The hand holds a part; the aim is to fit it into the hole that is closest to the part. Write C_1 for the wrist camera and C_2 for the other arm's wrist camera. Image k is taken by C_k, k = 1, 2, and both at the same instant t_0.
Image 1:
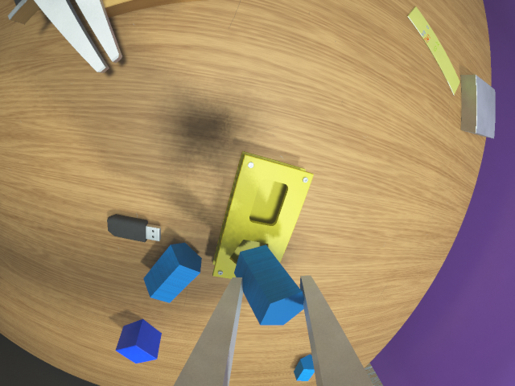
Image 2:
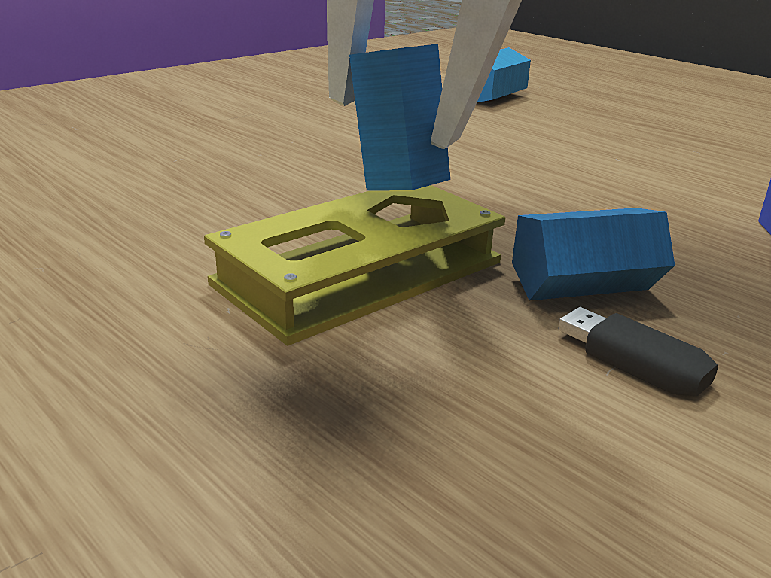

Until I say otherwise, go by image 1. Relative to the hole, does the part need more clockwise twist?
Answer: Yes.
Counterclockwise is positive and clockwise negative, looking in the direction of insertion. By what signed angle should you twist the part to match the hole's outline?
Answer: -19°
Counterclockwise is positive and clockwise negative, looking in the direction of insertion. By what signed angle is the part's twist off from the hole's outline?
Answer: +19°
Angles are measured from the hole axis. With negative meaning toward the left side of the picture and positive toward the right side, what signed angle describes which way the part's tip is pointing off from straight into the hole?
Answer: -12°
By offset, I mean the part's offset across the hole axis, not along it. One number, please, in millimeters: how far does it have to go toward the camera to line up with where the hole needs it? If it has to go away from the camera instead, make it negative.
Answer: -3 mm
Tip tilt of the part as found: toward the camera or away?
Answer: As found, the tip is tilted 7° toward the camera.
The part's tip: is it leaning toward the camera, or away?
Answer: toward
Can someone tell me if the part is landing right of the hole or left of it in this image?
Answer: It's landing right of it.
